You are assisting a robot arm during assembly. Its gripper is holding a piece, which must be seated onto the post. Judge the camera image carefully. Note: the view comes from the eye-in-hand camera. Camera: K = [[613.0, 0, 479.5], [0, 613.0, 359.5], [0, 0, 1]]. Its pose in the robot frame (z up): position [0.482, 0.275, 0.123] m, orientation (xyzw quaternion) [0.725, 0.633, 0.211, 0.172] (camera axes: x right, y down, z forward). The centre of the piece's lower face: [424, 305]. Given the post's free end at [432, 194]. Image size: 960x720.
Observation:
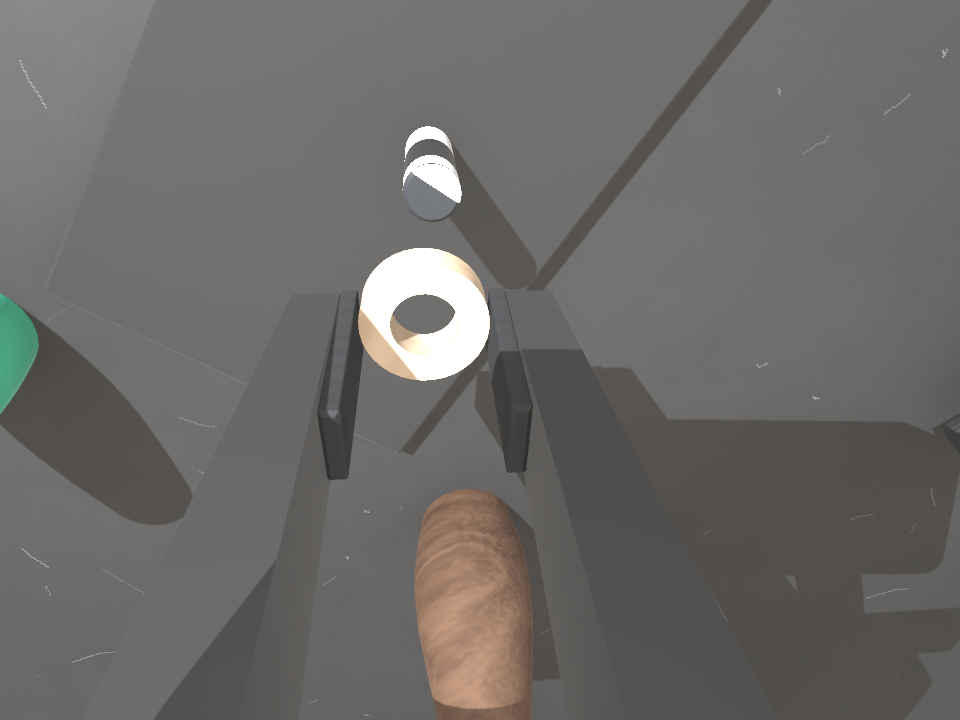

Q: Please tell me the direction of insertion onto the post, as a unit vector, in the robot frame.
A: [0.00, 0.00, -1.00]
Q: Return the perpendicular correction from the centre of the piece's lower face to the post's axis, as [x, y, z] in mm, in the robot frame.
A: [-12.4, 3.3, 0.0]
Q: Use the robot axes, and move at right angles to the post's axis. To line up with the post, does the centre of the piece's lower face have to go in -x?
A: yes
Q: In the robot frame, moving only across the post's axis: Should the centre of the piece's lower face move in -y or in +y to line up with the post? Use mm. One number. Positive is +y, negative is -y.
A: 3.3
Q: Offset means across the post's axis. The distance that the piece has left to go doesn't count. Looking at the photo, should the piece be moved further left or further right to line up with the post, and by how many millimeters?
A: Further right, 1.8 mm
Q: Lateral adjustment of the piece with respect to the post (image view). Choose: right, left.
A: Right
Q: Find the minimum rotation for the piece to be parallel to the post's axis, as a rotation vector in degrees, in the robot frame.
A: [0, 0, 0]
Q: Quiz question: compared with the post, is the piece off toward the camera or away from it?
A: Away from it
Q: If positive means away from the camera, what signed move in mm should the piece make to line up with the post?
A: -12.7 mm
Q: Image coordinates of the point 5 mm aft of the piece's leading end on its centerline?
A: [424, 322]
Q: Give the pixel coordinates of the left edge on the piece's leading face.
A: [361, 308]
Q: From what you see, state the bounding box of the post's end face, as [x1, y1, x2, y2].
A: [406, 168, 457, 219]
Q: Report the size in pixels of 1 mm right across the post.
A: 7.0
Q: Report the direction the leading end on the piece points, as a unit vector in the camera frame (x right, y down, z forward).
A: [-0.09, -0.52, 0.85]
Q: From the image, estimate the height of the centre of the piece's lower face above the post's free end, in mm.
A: 10.1
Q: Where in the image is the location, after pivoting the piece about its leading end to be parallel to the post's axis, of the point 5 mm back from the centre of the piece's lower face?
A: [424, 322]
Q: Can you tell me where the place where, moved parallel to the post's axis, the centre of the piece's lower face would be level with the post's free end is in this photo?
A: [423, 276]
